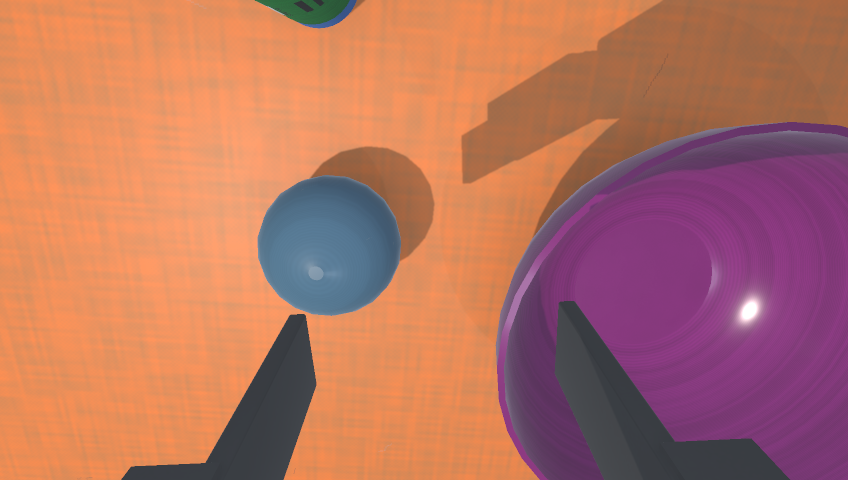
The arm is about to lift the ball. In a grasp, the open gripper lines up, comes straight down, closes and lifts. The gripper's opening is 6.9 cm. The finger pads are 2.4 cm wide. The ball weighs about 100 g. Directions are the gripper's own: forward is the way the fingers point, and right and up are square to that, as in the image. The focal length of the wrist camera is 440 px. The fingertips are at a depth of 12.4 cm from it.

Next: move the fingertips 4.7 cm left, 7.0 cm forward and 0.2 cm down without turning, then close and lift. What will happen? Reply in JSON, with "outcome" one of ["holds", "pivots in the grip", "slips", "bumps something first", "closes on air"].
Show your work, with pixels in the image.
Open fingertips: [243, 269] and [401, 261]
Their height above the table: 6.3 cm
Way in: clear.
The fingers overlap it by 0.6 cm from their tips.
They meet a corner or a slope.
That's too steep for friction to hold.
Answer: {"outcome": "slips"}
